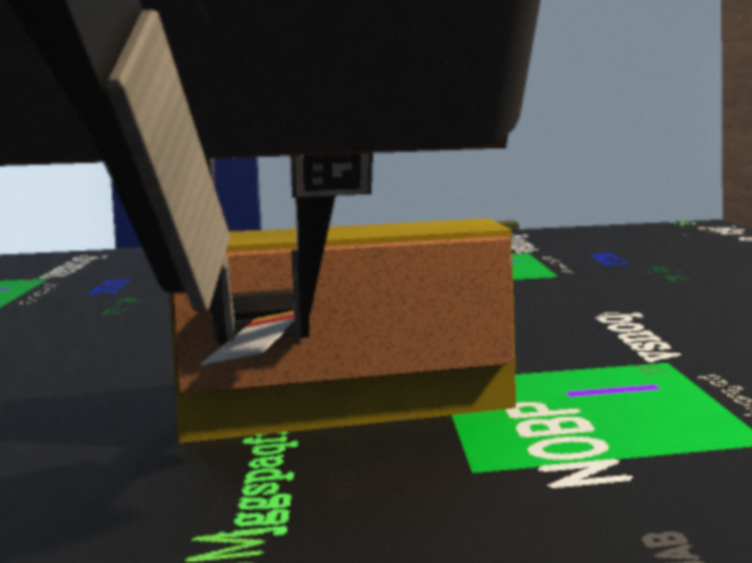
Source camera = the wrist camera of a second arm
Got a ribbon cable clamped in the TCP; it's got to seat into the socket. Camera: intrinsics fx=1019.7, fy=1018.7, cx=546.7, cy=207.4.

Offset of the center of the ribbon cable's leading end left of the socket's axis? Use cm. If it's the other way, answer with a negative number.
-0.52
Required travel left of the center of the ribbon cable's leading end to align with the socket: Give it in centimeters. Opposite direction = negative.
0.52
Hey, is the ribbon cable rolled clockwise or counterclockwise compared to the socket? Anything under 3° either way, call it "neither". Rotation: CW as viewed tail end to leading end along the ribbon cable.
Counterclockwise
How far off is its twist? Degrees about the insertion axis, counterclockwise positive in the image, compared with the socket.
+11
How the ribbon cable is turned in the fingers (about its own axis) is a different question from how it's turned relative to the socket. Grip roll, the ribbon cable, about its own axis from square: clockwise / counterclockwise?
Counterclockwise
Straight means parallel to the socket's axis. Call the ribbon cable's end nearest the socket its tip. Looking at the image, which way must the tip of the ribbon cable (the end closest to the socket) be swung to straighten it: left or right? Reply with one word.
left
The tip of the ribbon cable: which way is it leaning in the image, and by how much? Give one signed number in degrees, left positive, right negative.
-15°
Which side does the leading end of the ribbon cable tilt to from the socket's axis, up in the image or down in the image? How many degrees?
1° up
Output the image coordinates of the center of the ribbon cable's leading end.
[281, 315]
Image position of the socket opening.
[261, 315]
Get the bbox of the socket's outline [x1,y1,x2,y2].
[231, 309, 291, 321]
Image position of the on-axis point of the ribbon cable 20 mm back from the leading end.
[260, 332]
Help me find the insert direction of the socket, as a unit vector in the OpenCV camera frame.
[-0.26, -0.10, 0.96]
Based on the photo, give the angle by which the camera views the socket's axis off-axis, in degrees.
11
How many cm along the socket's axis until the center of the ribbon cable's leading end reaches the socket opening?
Hard to tell when looking along the axis: probably 0.00 to 0.70 cm. A side view would help.
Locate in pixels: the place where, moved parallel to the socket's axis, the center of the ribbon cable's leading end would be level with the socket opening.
[281, 313]
